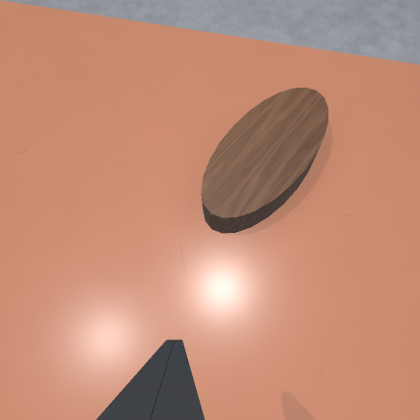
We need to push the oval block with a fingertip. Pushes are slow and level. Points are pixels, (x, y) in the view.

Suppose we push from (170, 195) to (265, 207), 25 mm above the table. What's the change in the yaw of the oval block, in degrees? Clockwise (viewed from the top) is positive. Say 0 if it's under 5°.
-29
